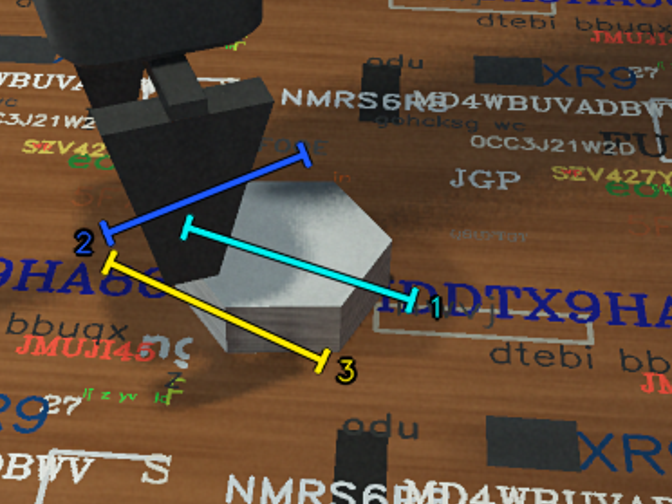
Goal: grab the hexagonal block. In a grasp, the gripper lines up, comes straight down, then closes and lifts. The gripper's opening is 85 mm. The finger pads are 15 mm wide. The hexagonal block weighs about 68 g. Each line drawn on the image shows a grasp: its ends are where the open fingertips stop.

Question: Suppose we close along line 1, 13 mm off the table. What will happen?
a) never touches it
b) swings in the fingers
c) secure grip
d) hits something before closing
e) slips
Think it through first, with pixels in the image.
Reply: Open fingertips: (186, 227) and (411, 300)
Way in: clear.
The fingers overlap it by 8 mm from their tips.
Width at the pads: 65 mm
Once gripped, the pads press on it head-on.
Weight: about 68 g
Center of mass: (281, 264), 1 mm horizontally from the middle of where it's gripped
The pads can hold that.
Answer: c
